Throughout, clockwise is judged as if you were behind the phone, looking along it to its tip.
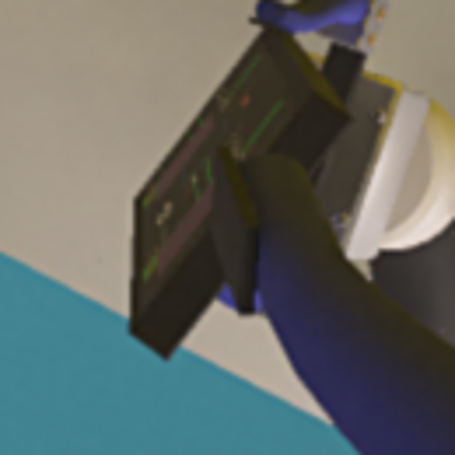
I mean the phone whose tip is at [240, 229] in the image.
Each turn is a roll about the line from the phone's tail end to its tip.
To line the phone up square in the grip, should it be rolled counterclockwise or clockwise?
Clockwise
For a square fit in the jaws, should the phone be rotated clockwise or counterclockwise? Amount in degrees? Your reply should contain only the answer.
Clockwise, 16.5°
